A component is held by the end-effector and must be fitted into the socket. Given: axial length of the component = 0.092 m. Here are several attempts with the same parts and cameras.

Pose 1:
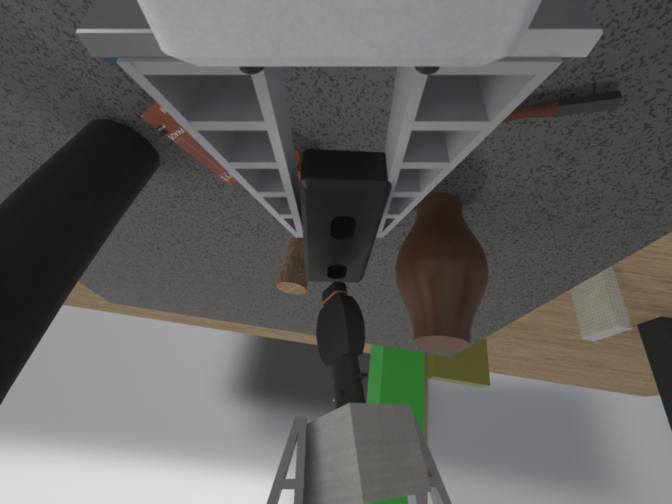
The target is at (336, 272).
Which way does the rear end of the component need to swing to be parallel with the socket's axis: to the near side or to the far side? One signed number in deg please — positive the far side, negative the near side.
9

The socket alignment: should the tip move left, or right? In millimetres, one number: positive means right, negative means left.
2

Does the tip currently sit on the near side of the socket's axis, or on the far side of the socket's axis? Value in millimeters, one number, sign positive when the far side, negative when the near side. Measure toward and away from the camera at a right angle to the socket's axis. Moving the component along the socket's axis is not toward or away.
4

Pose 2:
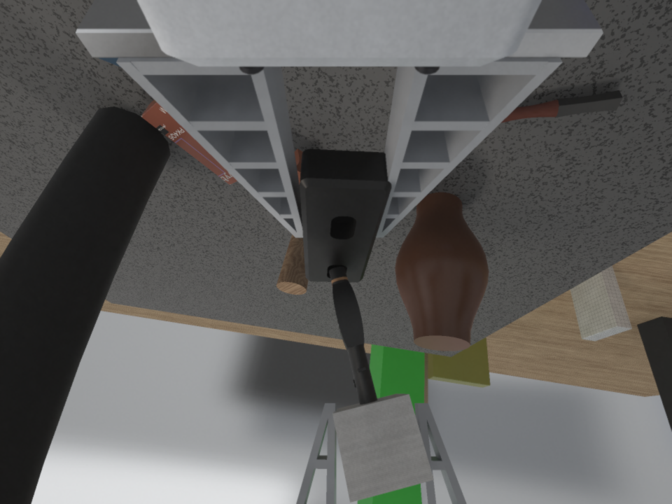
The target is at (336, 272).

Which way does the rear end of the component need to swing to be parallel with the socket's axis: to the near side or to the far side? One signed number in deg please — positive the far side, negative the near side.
-5

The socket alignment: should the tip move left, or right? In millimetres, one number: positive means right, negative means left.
0

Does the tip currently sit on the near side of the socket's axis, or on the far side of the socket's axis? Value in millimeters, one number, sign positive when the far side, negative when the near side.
-5

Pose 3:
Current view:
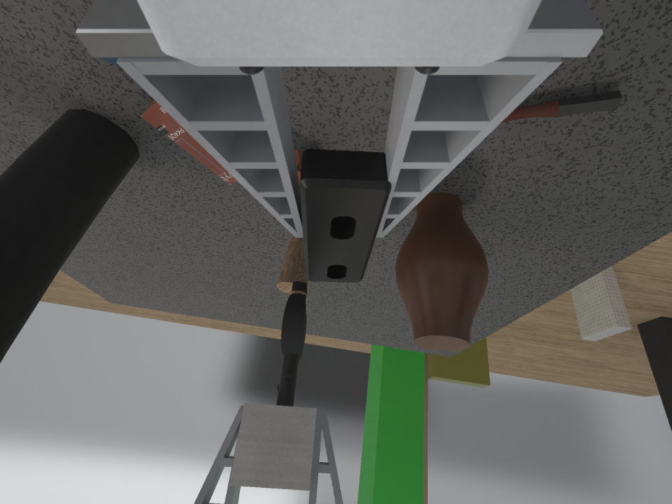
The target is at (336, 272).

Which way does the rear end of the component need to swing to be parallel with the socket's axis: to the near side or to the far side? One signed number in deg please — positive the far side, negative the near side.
0

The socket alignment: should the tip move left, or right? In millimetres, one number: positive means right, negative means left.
20

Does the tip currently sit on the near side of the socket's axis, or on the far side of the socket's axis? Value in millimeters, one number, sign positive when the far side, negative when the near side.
16

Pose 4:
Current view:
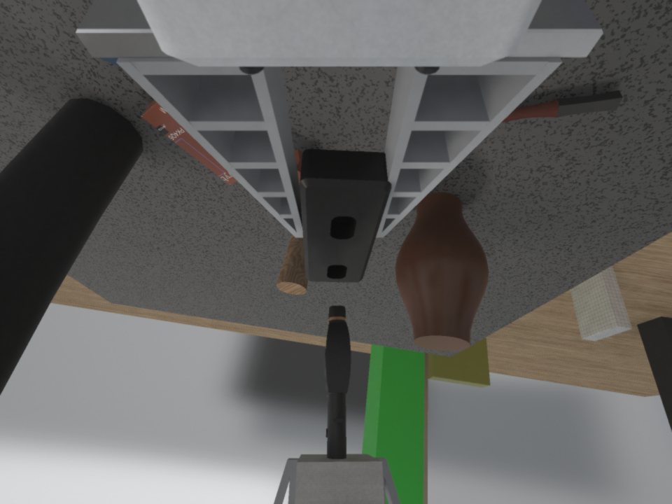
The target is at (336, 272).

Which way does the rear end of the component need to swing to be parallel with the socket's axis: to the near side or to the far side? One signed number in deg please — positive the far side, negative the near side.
0

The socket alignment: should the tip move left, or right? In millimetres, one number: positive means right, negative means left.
0

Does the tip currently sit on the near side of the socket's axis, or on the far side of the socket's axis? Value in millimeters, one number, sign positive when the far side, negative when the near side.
0

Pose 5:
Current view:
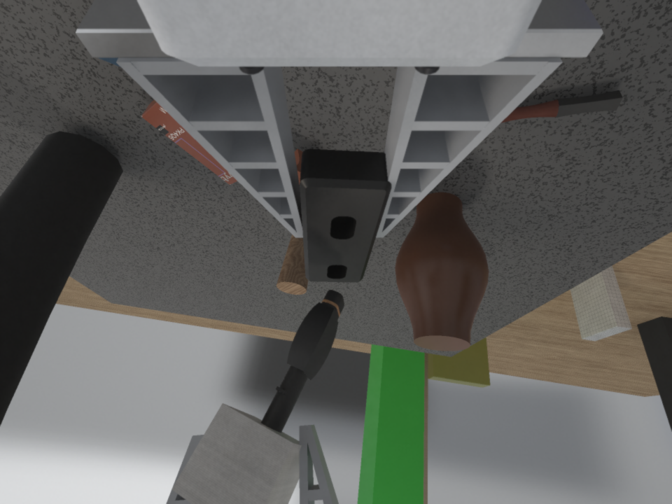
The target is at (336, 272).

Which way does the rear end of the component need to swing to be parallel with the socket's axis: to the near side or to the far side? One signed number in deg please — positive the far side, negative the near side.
2

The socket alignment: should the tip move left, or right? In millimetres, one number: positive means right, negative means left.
0

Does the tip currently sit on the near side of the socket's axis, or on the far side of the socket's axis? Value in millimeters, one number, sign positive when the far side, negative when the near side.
-5

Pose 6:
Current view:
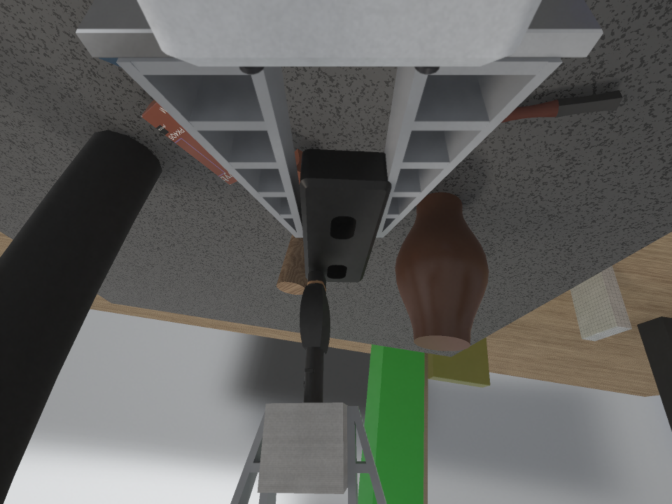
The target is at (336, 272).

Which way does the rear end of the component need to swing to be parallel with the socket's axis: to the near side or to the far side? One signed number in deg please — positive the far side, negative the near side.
0

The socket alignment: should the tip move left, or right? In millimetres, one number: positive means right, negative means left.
10

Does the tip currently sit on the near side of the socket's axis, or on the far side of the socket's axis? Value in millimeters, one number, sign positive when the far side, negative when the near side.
2

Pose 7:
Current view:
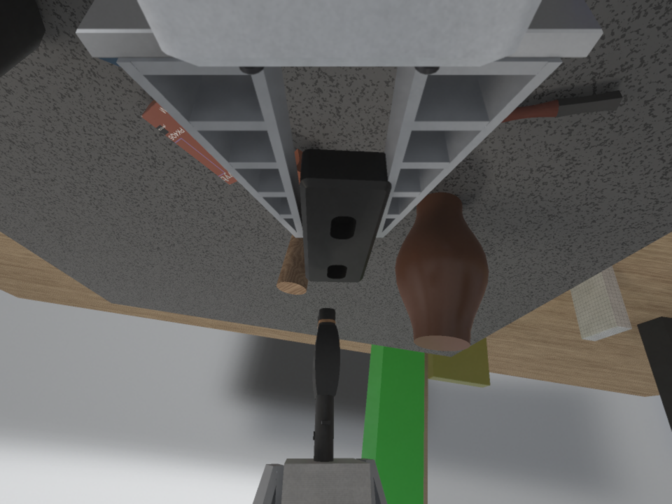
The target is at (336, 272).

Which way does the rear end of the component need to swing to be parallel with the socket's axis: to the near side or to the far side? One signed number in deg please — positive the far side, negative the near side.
2

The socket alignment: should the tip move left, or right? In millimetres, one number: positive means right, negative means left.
5

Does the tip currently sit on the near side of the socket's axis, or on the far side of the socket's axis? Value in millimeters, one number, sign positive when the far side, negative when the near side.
1

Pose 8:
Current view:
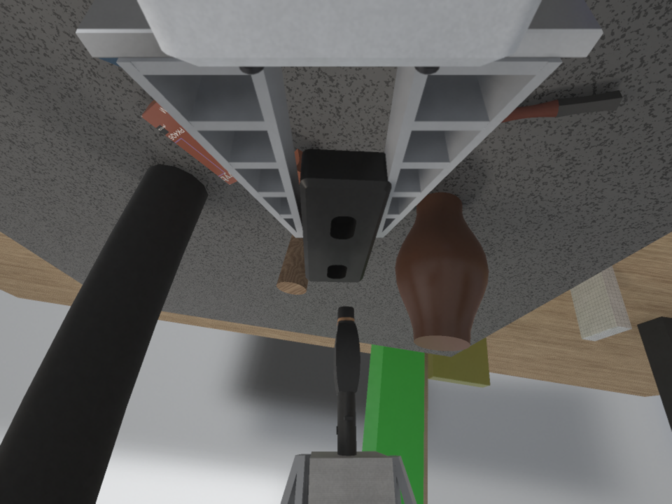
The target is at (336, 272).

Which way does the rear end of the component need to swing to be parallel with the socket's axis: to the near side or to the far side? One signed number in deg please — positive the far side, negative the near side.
0

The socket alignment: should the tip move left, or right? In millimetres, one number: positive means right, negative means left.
-4

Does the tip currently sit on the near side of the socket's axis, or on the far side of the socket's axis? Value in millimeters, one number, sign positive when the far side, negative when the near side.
4
